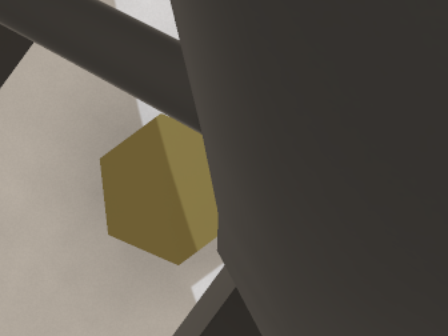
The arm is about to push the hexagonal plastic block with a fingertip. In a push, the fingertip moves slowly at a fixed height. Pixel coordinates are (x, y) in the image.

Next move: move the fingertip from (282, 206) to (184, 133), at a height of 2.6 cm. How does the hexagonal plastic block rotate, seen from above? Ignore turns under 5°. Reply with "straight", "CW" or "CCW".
CCW
